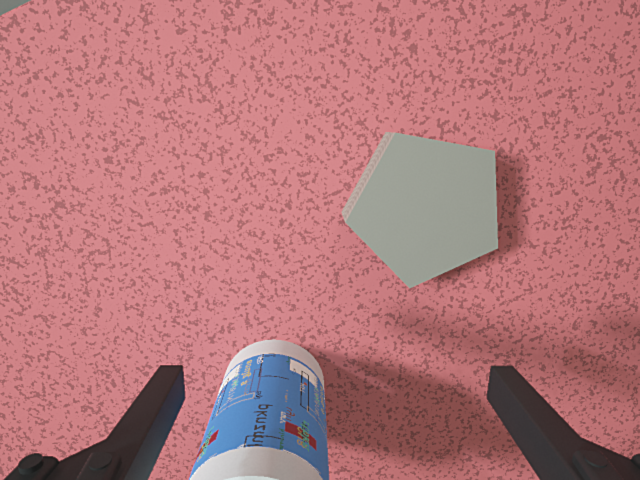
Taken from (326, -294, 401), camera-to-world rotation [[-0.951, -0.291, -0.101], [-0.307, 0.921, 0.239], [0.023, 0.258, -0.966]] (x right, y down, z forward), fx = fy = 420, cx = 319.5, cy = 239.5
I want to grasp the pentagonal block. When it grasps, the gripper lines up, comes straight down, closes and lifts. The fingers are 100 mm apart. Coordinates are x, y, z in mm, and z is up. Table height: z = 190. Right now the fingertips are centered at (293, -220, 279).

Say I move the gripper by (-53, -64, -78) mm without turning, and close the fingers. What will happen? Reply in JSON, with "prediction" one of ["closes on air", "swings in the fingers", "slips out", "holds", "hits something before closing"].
{"prediction": "hits something before closing"}

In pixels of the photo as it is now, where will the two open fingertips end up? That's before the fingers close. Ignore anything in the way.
(370, 204) and (574, 207)

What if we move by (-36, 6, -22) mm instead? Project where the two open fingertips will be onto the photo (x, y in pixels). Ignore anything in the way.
(288, 385) and (542, 385)

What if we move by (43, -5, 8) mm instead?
(37, 348) and (376, 349)

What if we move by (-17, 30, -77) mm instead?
(246, 352) and (435, 352)

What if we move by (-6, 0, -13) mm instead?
(210, 364) and (487, 364)

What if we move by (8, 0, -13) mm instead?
(173, 355) and (453, 355)

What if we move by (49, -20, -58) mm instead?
(124, 235) and (352, 238)

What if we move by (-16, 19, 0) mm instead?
(218, 440) and (509, 439)

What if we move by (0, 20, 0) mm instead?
(171, 431) and (465, 430)
